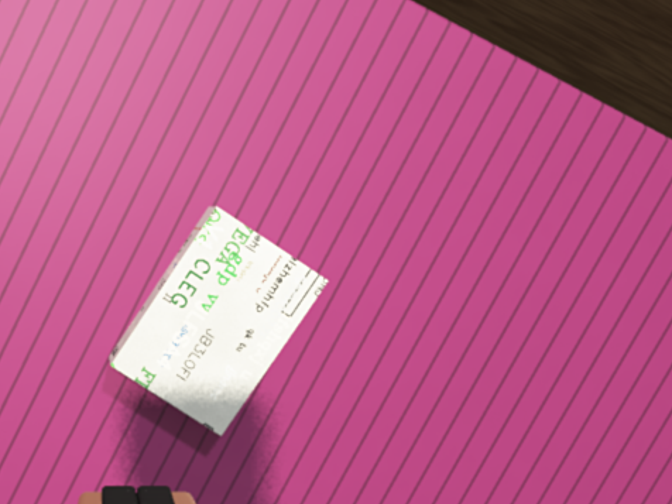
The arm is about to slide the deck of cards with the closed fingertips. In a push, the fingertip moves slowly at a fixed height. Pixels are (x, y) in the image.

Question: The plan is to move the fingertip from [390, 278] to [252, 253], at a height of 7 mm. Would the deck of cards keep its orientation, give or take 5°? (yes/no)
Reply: no
